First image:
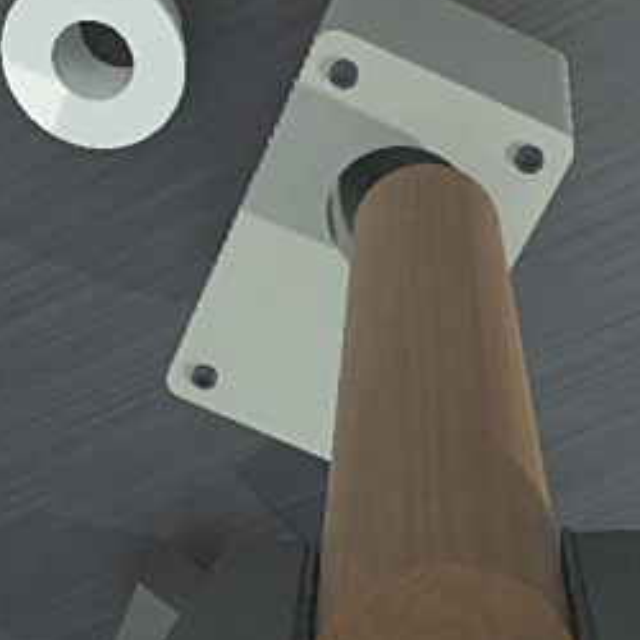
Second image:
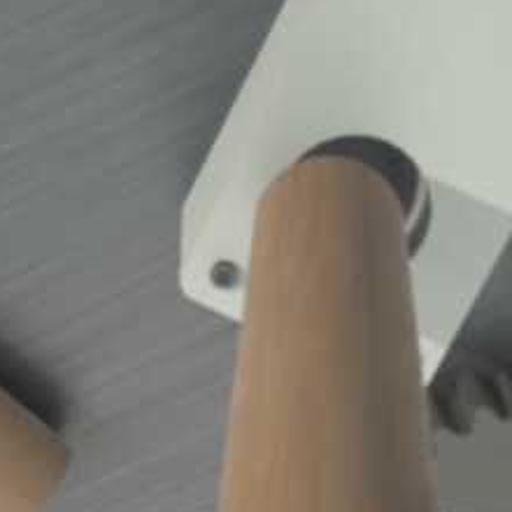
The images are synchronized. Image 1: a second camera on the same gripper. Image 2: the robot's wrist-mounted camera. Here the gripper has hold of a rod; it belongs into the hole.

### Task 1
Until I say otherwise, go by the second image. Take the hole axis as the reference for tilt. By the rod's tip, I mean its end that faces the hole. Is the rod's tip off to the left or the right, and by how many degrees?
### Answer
The right, 5°

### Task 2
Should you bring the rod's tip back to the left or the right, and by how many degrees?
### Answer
The left, 5°

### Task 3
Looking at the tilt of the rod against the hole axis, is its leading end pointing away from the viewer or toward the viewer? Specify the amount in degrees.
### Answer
toward, 3°

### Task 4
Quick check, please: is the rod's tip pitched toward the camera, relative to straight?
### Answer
Yes

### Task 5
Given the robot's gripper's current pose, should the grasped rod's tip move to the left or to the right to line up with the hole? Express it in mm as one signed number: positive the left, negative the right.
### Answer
-4.0
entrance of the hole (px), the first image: [402, 217]
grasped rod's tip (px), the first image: [426, 234]
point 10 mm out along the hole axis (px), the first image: [396, 245]
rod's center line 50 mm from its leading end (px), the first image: [432, 389]
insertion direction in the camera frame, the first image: [0.10, -0.46, 0.88]
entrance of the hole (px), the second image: [354, 211]
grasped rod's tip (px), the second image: [329, 228]
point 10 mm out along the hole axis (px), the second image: [360, 230]
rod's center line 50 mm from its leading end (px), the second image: [329, 384]
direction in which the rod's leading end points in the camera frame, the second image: [0.00, -0.38, 0.93]
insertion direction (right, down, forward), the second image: [-0.07, -0.30, 0.95]
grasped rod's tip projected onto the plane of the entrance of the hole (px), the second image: [325, 214]
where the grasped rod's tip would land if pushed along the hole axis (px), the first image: [429, 213]
